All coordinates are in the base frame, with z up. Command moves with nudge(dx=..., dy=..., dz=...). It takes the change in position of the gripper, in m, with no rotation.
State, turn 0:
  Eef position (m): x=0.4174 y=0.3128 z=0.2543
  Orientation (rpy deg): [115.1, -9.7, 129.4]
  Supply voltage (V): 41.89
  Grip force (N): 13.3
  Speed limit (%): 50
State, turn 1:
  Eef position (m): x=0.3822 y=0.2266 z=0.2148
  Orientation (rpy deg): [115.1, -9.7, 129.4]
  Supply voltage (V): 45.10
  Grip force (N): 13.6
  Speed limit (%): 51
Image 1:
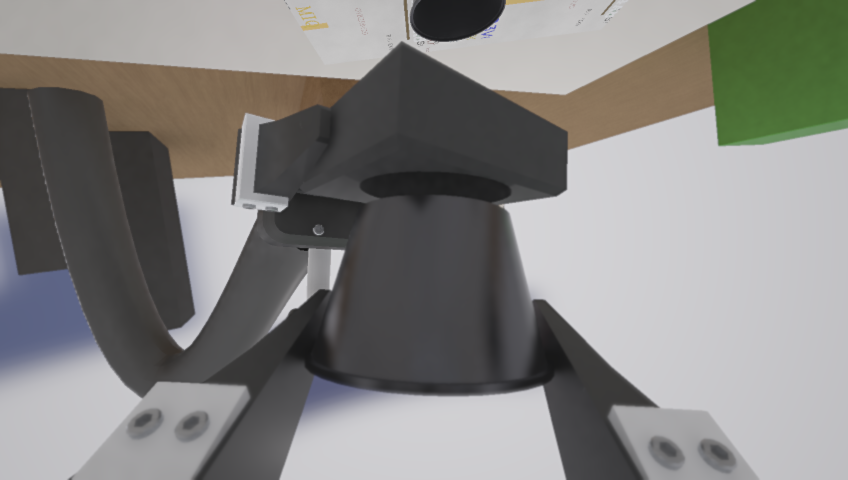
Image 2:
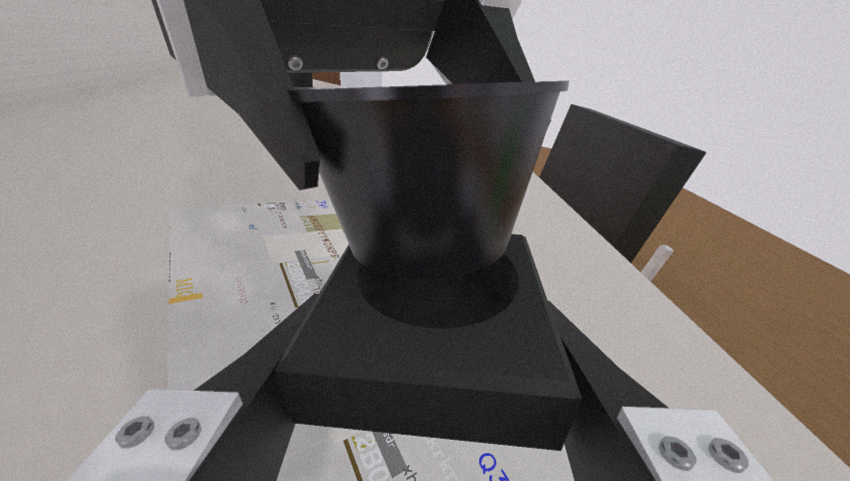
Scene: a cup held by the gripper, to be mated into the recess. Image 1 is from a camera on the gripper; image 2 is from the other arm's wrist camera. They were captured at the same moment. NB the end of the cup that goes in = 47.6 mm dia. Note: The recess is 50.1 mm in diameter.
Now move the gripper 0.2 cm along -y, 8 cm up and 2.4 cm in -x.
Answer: nudge(dx=-0.0240, dy=-0.0020, dz=0.0800)
